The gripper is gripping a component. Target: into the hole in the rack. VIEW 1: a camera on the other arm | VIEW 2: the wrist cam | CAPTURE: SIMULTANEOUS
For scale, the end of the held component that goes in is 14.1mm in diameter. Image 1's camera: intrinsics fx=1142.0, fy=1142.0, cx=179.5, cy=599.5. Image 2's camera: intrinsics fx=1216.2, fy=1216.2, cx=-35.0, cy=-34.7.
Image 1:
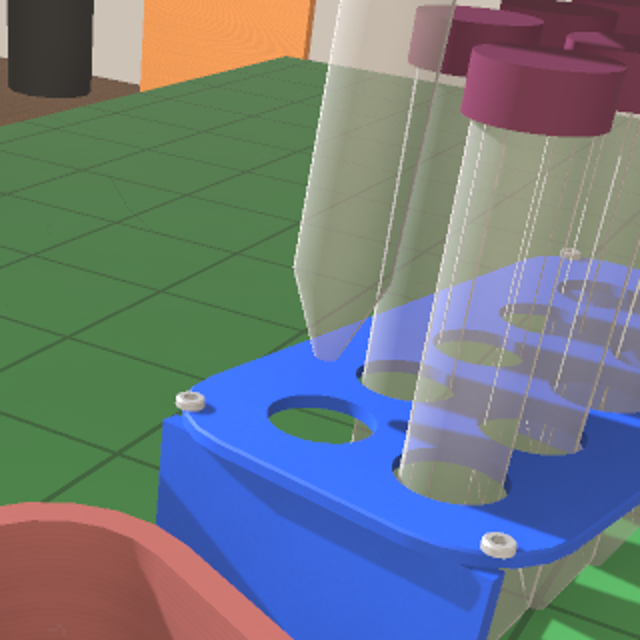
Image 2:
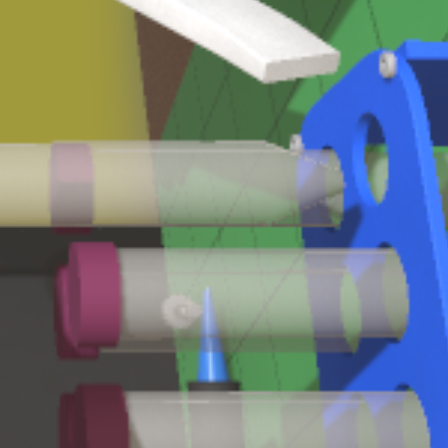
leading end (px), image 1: (325, 356)
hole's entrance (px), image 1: (321, 418)
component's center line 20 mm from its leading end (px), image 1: (352, 223)
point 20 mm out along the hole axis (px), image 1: (342, 286)
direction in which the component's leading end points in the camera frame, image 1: [-0.11, 0.79, 0.60]
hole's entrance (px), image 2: (369, 160)
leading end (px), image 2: (341, 182)
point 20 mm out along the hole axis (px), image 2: (255, 159)
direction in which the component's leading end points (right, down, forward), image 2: [1.00, -0.01, -0.01]
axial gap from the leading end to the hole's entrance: 7.1 mm
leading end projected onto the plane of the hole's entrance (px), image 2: (382, 182)
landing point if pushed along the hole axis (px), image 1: (319, 399)
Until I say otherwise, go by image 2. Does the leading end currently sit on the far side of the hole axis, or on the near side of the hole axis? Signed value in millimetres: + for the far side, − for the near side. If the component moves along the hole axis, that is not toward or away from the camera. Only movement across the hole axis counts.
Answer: -5.3
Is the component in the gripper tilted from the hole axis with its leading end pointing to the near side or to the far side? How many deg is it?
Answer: 3° to the near side
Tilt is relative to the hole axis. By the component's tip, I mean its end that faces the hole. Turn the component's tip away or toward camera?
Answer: away
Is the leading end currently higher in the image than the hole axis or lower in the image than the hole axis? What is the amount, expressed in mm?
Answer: 3.7 mm lower
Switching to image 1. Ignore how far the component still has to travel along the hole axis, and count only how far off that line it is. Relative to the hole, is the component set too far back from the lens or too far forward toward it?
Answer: Too far back from the lens, 6.4 mm.
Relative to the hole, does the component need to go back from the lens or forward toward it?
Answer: Forward toward the lens, 6.4 mm.
